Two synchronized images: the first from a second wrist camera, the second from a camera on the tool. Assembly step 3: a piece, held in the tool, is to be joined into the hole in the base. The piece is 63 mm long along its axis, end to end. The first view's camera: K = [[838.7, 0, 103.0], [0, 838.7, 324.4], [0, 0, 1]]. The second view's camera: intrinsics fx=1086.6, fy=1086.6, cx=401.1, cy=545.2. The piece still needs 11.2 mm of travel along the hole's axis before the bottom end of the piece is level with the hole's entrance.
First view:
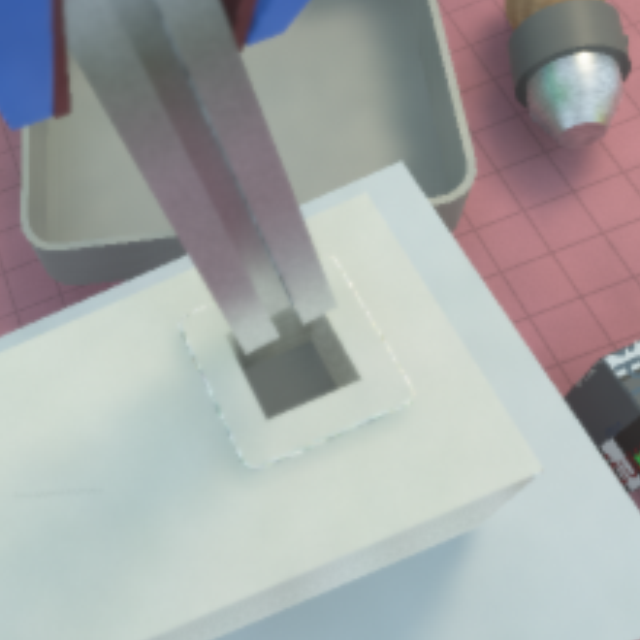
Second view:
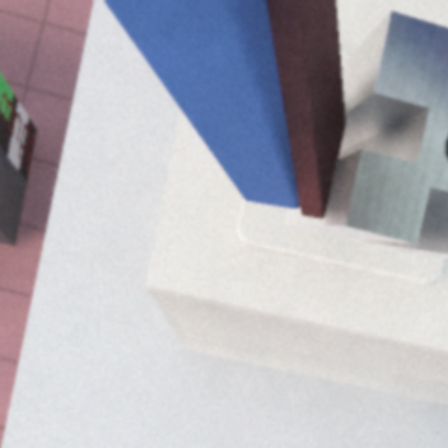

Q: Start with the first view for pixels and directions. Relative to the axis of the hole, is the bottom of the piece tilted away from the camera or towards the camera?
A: towards
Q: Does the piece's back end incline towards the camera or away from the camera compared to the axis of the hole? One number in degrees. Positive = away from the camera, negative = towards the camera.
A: +11
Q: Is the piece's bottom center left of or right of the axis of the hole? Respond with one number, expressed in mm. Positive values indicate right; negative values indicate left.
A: -2.9
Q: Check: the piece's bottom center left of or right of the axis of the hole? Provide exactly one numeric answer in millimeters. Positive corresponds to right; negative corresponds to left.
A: -2.9
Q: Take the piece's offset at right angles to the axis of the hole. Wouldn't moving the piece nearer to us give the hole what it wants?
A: Yes
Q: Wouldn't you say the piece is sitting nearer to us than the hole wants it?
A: No
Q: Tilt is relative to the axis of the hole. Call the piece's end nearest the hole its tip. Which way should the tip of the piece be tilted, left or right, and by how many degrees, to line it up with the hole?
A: Left, 14 degrees
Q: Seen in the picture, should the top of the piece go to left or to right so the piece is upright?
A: right
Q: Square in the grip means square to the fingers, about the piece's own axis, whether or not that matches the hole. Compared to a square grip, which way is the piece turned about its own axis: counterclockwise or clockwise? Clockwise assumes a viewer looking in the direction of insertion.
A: clockwise
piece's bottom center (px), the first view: (271, 296)
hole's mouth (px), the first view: (291, 356)
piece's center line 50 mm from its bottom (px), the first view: (147, 42)
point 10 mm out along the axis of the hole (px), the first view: (291, 332)
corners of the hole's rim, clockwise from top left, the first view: (224, 334), (314, 295), (361, 379), (266, 420)
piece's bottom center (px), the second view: (353, 178)
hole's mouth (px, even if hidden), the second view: (357, 161)
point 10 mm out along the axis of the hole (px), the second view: (360, 133)
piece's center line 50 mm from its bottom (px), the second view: (431, 157)
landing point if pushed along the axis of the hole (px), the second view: (350, 206)
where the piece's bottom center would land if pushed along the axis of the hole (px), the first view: (272, 324)
